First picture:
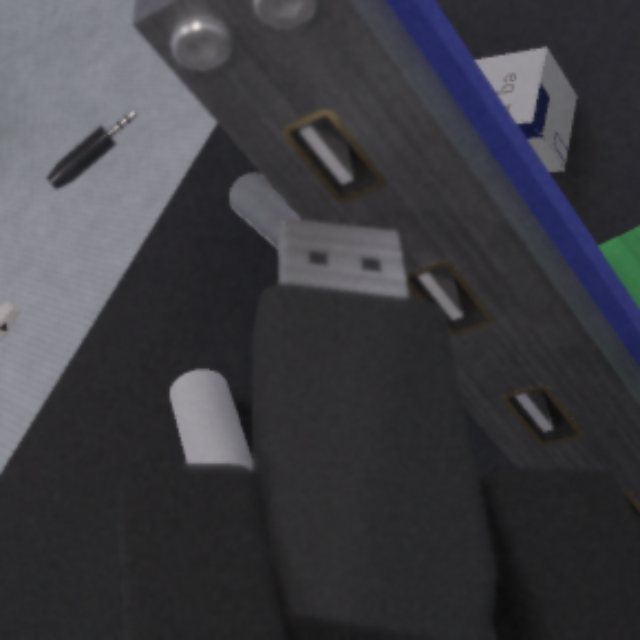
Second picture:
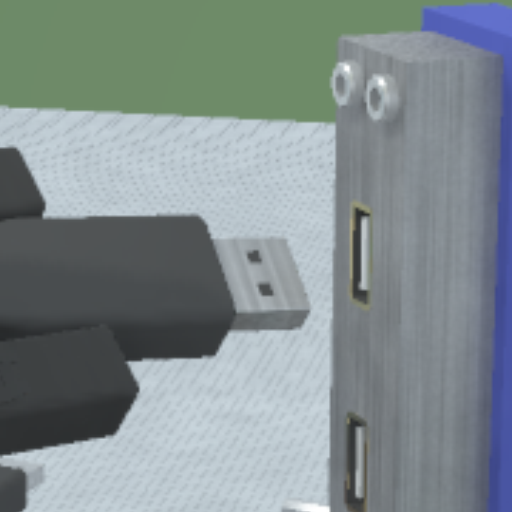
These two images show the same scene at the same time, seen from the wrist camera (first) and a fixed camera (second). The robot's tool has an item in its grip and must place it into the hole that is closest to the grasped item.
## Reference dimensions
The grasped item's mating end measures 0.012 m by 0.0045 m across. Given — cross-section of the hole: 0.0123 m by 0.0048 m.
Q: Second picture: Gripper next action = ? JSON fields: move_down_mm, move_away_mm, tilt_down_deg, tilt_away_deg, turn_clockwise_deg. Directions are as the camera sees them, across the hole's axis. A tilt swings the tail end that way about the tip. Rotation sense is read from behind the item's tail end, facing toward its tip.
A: {"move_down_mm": -2.6, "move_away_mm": -3.3, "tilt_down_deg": 4, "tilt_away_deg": 1, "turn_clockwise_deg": 52}
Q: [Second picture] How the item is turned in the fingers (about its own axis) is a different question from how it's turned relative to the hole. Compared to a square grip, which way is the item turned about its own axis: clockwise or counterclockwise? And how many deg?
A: 0 degrees
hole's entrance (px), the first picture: (334, 157)
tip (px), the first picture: (337, 238)
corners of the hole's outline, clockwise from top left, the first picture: (287, 131), (326, 114), (380, 182), (342, 198)
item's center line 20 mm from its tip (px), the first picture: (351, 389)
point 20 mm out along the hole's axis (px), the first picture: (354, 298)
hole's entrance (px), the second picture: (361, 255)
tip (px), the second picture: (293, 282)
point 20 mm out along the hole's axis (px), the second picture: (219, 270)
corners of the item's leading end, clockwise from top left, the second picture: (286, 235), (313, 308), (301, 329), (275, 257)
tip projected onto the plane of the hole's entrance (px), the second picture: (352, 276)
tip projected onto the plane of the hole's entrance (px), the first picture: (329, 183)
